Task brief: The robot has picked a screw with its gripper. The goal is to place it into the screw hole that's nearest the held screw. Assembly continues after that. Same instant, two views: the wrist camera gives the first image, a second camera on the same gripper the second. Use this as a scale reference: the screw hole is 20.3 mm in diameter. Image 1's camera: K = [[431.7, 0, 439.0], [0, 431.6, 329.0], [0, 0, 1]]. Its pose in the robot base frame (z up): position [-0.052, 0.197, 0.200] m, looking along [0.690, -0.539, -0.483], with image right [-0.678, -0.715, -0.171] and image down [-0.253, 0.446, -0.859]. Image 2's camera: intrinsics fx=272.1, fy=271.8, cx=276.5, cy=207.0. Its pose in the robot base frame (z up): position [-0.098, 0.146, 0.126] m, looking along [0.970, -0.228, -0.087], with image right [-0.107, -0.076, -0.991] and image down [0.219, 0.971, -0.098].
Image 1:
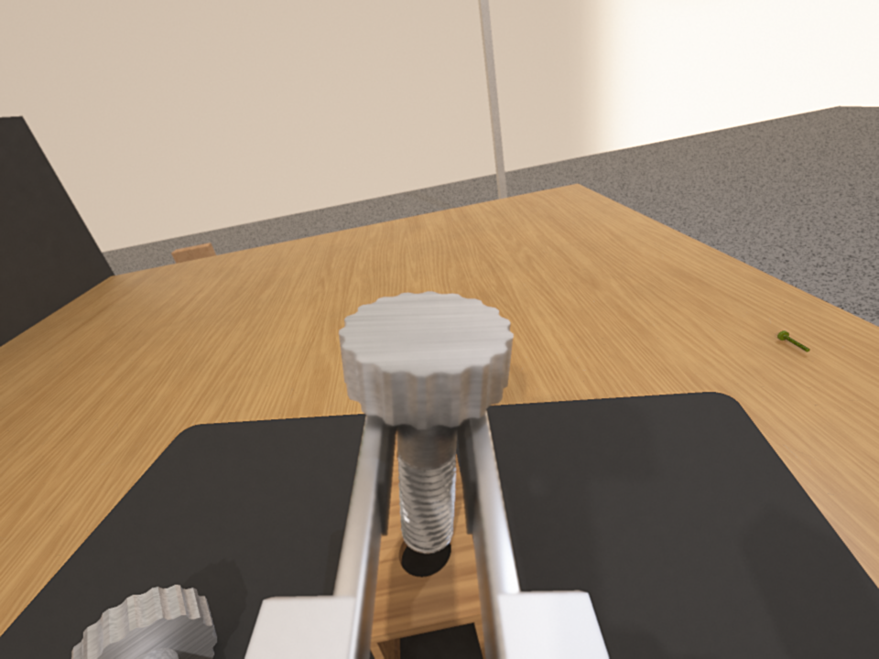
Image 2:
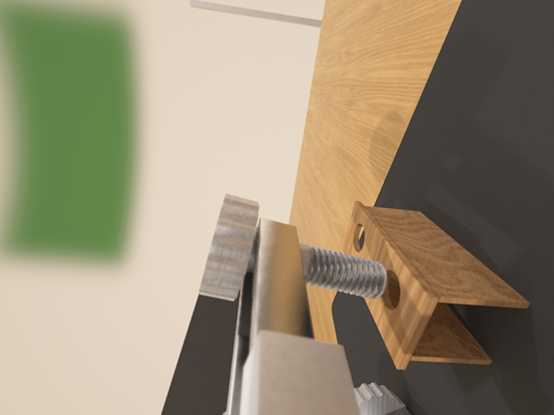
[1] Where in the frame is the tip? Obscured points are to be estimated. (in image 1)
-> [427, 530]
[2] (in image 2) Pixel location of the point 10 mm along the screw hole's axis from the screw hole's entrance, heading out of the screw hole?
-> [371, 288]
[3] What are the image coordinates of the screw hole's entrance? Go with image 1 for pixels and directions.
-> [425, 550]
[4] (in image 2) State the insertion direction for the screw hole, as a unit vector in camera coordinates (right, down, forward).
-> [0.99, 0.10, 0.09]
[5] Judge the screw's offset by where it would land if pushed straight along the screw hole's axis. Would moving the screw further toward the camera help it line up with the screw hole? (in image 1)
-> Yes
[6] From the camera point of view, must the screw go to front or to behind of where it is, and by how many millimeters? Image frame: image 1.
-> To front, 3.0 mm
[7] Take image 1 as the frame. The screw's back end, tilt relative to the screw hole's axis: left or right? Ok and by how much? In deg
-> Right, 10.2°
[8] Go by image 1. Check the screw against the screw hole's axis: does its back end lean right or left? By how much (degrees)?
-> Right, 10.2°
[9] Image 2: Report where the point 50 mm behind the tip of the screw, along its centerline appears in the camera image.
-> [287, 259]
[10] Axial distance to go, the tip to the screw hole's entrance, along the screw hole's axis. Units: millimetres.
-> 6.5 mm
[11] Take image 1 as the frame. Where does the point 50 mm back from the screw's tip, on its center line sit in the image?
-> [426, 429]
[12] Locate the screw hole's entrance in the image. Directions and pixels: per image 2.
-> [389, 289]
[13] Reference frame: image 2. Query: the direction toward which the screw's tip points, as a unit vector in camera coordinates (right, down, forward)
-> [0.95, 0.26, 0.17]
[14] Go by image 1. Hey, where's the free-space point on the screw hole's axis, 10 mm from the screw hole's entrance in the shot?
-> [419, 534]
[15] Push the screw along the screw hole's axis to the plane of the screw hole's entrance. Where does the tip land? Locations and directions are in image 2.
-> [388, 281]
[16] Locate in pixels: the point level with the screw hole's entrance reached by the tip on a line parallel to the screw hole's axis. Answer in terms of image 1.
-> [430, 540]
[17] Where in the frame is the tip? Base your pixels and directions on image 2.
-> [376, 280]
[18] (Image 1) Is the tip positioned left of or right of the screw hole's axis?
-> Right
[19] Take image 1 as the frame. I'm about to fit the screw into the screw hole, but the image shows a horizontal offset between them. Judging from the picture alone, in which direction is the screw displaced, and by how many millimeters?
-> Right, 2.9 mm.
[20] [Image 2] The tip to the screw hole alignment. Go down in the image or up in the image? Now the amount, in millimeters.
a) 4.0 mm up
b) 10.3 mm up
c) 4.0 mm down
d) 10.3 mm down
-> c
